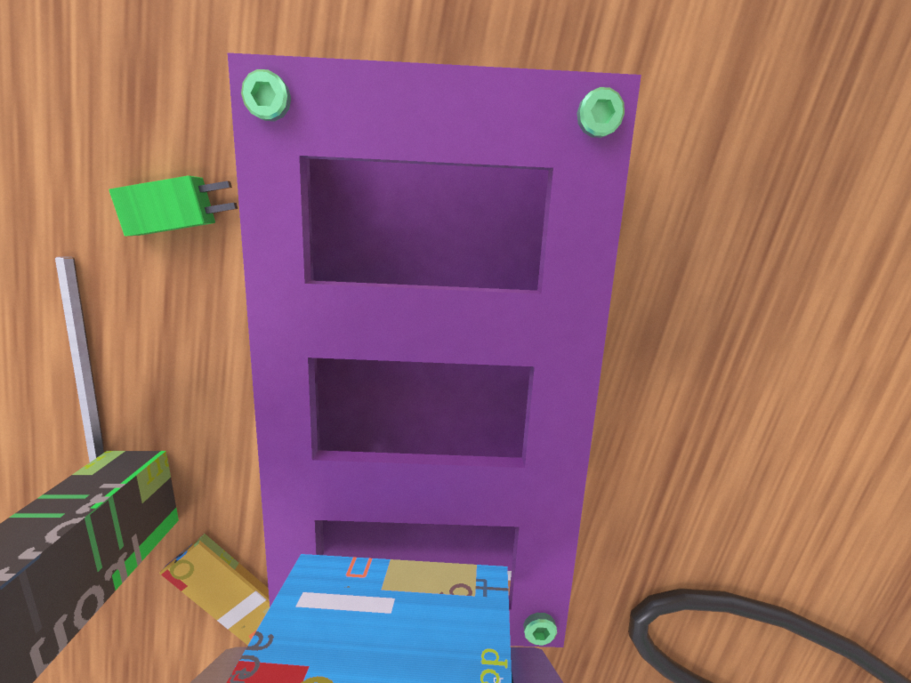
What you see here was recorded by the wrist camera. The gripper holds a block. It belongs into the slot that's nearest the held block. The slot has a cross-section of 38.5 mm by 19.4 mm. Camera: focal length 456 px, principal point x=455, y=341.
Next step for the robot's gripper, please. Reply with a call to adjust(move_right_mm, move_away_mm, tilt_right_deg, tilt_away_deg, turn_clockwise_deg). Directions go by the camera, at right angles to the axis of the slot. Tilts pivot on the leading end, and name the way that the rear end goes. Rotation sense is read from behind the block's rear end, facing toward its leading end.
adjust(1.6, 1.0, 5, 0, 3)
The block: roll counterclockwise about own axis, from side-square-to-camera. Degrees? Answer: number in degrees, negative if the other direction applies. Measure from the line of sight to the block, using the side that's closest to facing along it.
+13
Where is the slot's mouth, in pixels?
x=416, y=566
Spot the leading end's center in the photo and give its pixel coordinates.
x=403, y=599
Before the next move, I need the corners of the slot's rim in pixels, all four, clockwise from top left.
x=314, y=520, x=519, y=526, x=511, y=609, x=318, y=604
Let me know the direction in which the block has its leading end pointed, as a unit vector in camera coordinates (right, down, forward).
[0.08, -0.26, 0.96]
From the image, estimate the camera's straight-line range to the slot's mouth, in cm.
9.9 cm
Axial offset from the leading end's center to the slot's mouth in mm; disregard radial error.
9.0 mm
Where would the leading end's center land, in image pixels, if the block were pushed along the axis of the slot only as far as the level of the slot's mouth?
x=408, y=561
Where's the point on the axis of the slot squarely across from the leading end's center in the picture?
x=412, y=604
